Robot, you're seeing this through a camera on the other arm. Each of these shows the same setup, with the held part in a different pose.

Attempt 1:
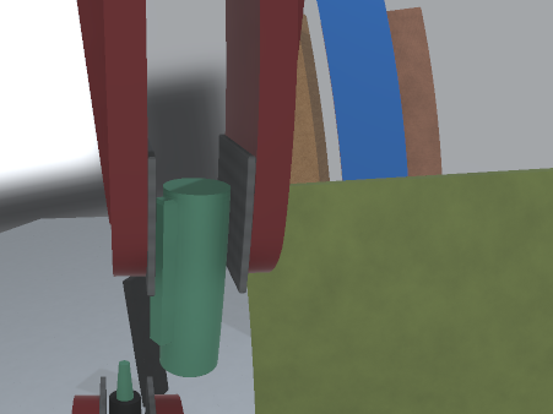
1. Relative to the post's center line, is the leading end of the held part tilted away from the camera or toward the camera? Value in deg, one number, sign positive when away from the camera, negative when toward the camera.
8.8
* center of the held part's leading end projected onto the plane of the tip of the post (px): (188, 365)
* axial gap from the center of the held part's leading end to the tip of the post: 0.9 mm

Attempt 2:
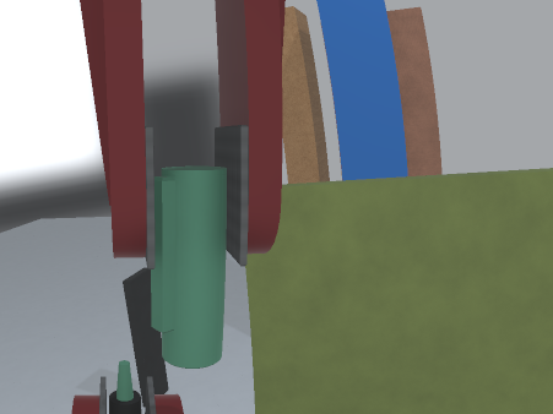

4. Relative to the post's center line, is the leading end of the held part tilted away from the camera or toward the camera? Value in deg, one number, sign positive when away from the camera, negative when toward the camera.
0.0
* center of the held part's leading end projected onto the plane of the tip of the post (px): (191, 371)
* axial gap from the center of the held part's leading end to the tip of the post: 3.1 mm

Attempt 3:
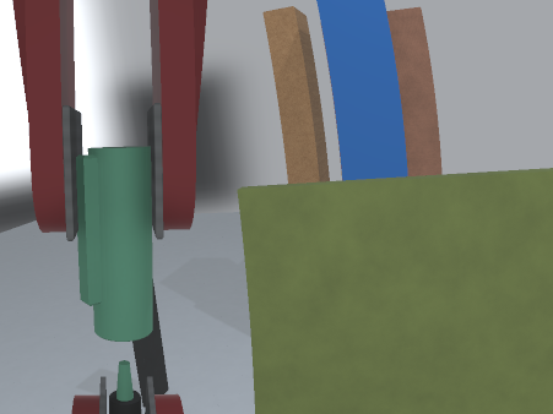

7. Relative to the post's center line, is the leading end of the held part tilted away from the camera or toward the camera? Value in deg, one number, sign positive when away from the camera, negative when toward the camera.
0.0
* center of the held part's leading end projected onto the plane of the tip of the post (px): (124, 362)
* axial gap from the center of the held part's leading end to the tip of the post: 6.5 mm

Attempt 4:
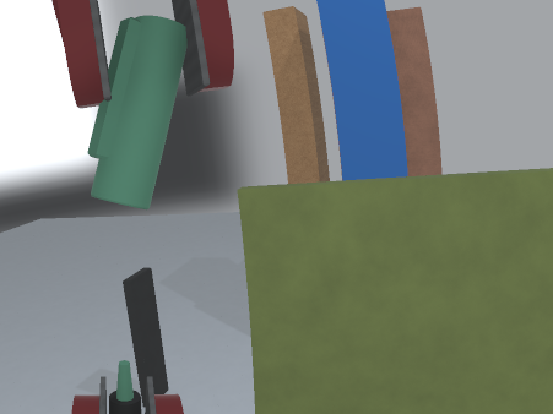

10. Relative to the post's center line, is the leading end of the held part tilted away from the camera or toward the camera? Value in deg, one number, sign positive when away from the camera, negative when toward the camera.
-6.2
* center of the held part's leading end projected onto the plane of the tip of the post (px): (123, 357)
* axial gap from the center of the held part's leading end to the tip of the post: 29.0 mm
